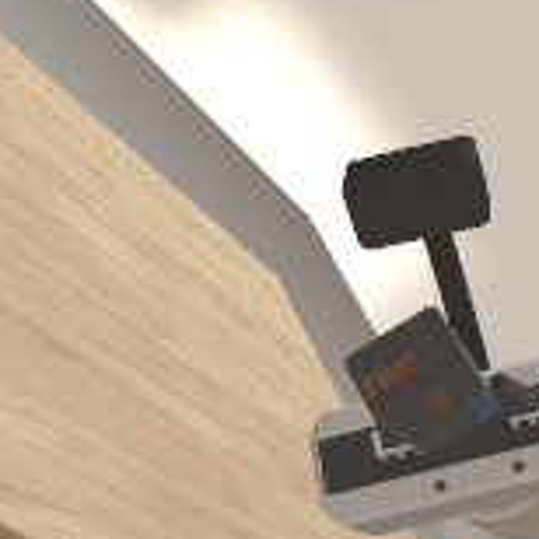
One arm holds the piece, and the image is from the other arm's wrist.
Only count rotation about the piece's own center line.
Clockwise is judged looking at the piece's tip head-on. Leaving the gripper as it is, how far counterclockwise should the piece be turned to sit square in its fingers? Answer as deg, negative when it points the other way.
-17
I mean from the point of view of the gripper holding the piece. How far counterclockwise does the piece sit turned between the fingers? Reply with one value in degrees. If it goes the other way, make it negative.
-17
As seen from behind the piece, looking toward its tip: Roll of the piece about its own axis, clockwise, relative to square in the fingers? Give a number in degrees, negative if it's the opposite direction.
17
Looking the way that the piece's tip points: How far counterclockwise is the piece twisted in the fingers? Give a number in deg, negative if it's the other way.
-17
